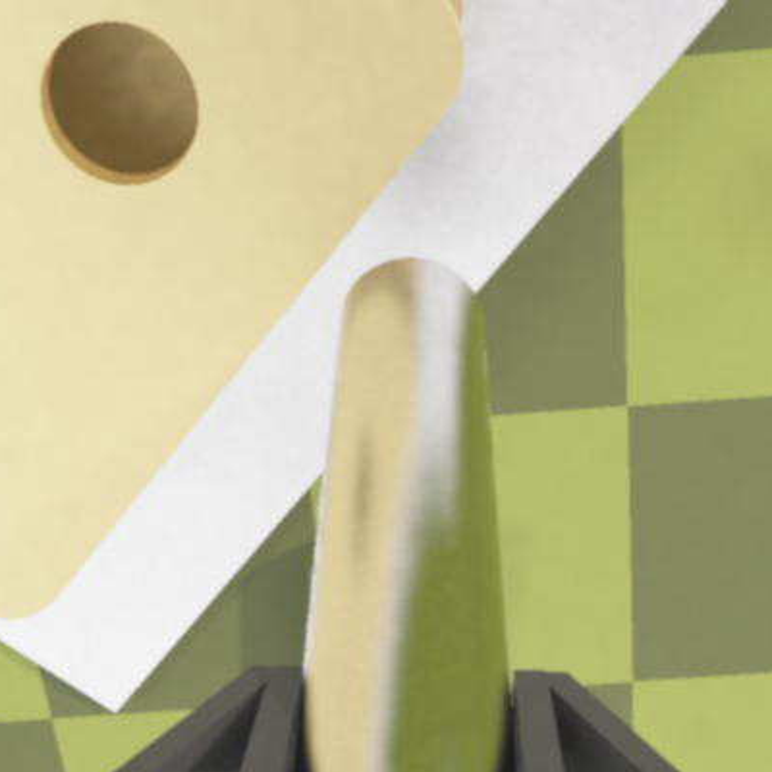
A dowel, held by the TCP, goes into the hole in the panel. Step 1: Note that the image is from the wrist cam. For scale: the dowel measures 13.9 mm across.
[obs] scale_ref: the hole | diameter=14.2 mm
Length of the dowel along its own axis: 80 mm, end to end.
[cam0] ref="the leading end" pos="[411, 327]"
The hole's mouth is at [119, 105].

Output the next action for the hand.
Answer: Move the dowel 31.1 mm left and 10.2 mm toward the camera. Then push it straight in.
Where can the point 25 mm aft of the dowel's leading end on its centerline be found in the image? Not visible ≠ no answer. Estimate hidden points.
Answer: [409, 449]
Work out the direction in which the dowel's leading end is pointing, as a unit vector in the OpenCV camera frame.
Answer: [-0.01, -0.60, 0.80]
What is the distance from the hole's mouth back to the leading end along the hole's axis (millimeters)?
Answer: 1.6
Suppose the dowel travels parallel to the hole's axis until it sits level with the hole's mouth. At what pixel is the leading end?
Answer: [411, 321]
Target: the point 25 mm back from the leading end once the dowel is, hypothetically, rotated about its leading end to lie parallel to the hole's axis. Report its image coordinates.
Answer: [404, 437]
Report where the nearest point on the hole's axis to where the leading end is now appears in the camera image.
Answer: [116, 110]
